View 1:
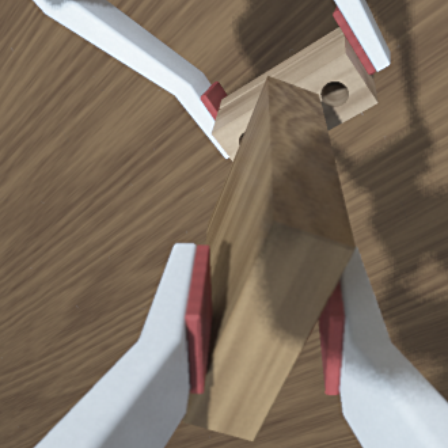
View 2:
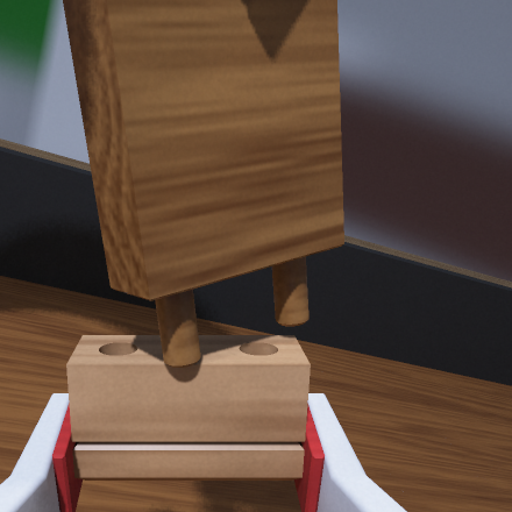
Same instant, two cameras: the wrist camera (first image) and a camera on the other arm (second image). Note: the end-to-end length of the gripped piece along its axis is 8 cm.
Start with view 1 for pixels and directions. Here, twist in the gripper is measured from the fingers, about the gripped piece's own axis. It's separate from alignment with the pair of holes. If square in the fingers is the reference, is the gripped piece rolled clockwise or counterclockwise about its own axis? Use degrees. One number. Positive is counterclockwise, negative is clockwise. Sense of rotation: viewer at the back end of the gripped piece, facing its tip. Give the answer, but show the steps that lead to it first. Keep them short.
Across its tip, its midline runs from (249, 134) to (271, 142)
Square in the fingers, that would run from (249, 138) to (272, 138)
So it's rolled about 21° clockwise
Answer: -21
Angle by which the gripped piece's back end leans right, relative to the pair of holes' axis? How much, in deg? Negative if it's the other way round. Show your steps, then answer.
Tip at (260, 138)
50 mm back along its center line: (261, 239)
If it were straight, that would be at (239, 254)
The difference has a component of 20.4 px right
At about 5.04 px/mm, that's 20.4 / 5.04 = 4.0 mm
Its back end leans asin(4.0 / 50) = 5° that way, so its tip points left
Answer: 5
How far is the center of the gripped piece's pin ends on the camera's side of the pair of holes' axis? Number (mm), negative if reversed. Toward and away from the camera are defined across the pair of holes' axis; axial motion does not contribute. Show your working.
View 1: tip at (260, 138), pair of holes at (292, 118)
View 2: tip at (240, 340), pair of holes at (188, 348)
Let g be the gap along the axis, d the offset away from view 1's camera, and s the offset to the right in view 1
s ≈ -7.4 mm
In view 1 it looks 5.9 mm out along the axis: 0.44 g + 0.9 d + 0.04 s = 5.9
In view 2 it looks 1.5 mm out along the axis: 0.94 g + 0.25 d + 0.23 s = 1.5
Solving: g = 1.8 mm, d = 6.0 mm
Answer: -6.0
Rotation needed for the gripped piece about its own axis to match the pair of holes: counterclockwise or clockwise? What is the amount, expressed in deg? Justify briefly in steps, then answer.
Across its tip, its midline runs from (249, 134) to (271, 142)
Matched to the pair of holes, that would run from (254, 129) to (267, 146)
So it's rolled about 34° counterclockwise
Answer: Clockwise, 34 deg
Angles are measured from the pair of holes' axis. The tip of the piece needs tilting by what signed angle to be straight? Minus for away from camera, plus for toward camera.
+5°
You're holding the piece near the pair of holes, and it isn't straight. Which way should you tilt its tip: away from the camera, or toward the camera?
toward
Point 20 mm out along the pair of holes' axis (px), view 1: (288, 156)
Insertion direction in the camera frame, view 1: [0.09, -0.51, 0.86]
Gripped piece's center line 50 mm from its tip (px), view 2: (212, 38)
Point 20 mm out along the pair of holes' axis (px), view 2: (188, 240)
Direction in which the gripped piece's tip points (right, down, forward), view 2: [0.12, 0.94, 0.32]
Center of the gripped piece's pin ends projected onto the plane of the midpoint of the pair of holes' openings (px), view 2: (240, 349)
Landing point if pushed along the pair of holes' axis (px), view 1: (261, 135)
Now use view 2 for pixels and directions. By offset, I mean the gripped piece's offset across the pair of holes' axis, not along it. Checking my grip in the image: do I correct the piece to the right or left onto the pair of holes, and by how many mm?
Left, 9.6 mm
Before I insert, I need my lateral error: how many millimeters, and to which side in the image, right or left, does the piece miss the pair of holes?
9.6 mm, right
